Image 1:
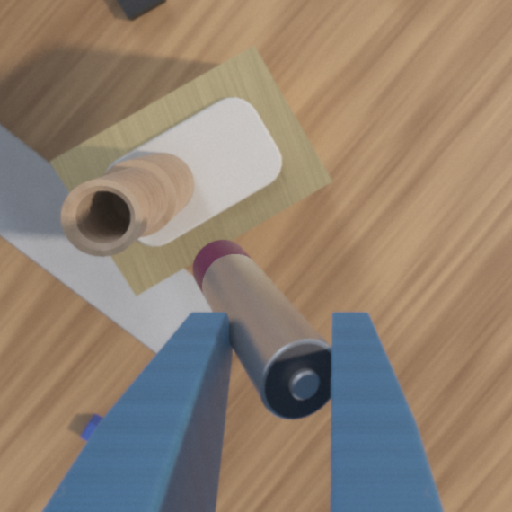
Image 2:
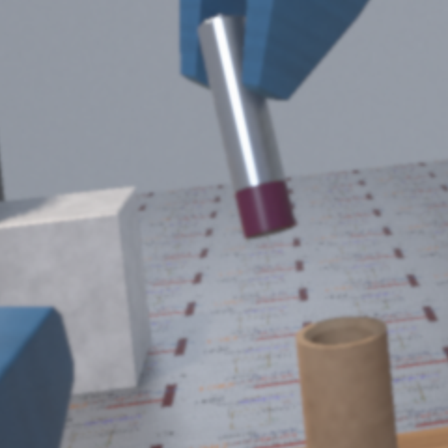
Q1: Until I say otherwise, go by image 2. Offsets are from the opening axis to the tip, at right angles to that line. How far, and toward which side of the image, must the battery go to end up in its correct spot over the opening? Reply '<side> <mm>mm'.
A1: right 11mm
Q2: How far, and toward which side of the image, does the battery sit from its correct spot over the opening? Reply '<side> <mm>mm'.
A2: left 11mm
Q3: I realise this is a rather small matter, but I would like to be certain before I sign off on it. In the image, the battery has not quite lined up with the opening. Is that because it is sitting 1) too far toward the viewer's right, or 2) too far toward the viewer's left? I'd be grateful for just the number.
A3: 2
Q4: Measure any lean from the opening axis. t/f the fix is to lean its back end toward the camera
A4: true
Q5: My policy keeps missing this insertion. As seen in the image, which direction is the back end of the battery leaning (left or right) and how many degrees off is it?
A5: Left, 8 degrees
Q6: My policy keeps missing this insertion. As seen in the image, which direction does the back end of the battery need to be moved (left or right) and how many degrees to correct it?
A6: Right, 8 degrees
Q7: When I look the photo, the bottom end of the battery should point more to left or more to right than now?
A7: left
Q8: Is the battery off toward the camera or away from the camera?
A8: away from the camera
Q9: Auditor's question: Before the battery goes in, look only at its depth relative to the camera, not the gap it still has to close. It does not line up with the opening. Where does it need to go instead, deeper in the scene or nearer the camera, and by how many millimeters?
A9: Nearer the camera, 24 mm
